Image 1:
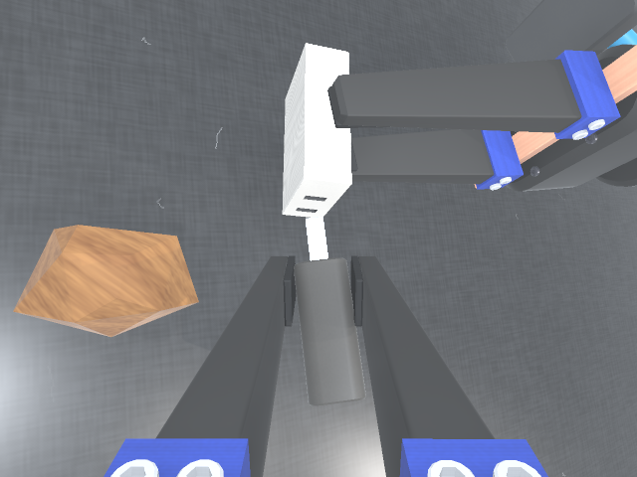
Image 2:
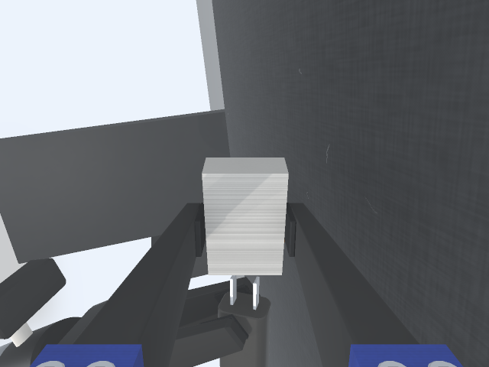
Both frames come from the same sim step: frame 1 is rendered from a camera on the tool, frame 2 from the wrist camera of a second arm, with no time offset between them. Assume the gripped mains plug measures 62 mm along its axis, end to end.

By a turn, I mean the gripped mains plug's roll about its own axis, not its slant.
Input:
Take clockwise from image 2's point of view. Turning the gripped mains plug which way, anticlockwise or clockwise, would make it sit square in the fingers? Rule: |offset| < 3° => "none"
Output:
none
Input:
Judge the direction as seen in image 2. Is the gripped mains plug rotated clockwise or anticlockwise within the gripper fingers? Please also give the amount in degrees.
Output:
0°
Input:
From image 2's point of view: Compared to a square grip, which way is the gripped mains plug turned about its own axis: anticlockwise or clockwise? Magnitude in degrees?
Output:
0°
